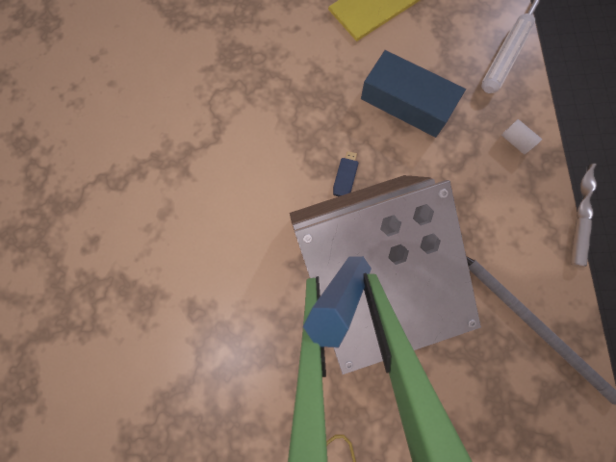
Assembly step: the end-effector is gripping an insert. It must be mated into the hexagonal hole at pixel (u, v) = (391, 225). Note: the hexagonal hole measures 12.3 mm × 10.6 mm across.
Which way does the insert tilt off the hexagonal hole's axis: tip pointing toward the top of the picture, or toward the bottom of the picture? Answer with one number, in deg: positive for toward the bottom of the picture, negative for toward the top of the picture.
2

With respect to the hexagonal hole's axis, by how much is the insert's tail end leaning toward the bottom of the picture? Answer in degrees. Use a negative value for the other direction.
-2

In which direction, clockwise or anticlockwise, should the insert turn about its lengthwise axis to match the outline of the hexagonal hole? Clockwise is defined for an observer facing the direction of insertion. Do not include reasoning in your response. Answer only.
anticlockwise

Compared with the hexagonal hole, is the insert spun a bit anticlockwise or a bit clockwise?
clockwise

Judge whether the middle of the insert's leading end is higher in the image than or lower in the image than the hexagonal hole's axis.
lower

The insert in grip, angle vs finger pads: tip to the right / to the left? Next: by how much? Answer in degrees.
right, 16°

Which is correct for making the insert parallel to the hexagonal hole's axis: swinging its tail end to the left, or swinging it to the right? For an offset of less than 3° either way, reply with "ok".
right

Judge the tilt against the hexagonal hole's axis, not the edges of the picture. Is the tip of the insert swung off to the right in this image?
Yes.
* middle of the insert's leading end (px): (357, 268)
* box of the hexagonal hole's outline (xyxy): [380, 215, 401, 236]
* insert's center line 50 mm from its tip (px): (328, 321)
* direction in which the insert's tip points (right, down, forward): [0.29, -0.16, 0.94]
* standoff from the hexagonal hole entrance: 44.7 mm
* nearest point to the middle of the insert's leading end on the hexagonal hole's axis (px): (429, 246)
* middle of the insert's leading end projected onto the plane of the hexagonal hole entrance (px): (337, 242)
